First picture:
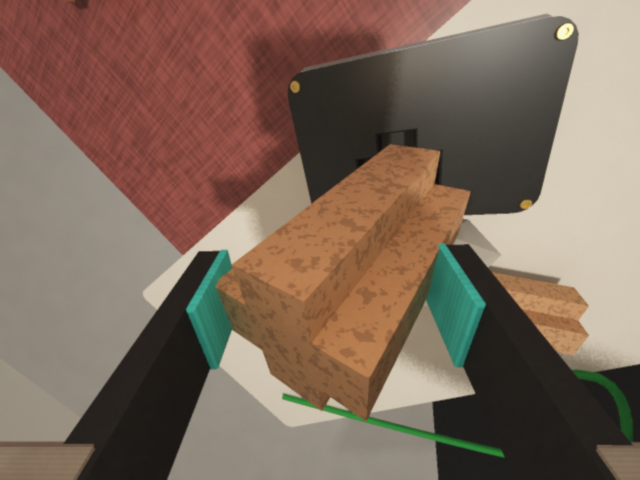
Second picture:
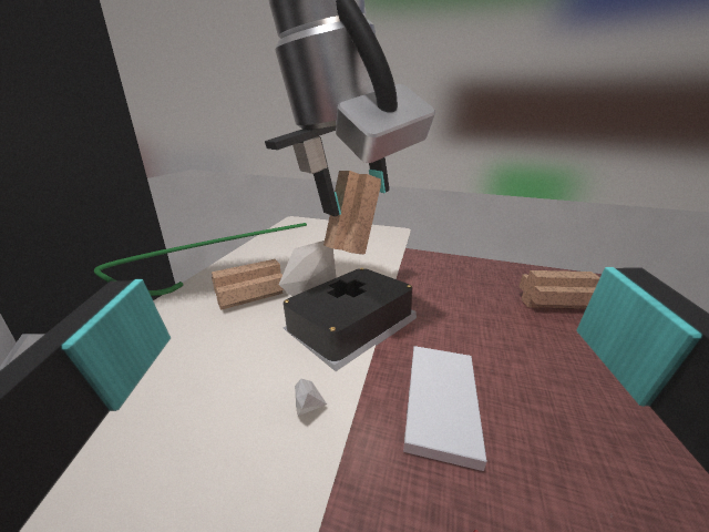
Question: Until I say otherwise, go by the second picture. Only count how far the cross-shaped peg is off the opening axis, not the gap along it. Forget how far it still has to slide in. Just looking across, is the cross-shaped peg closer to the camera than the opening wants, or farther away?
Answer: closer
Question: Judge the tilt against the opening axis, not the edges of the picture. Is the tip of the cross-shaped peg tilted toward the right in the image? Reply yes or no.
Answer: no
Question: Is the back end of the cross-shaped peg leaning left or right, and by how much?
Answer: Right, 15°
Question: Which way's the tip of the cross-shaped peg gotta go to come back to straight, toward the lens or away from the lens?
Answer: Away
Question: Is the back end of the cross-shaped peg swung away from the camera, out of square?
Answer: Yes
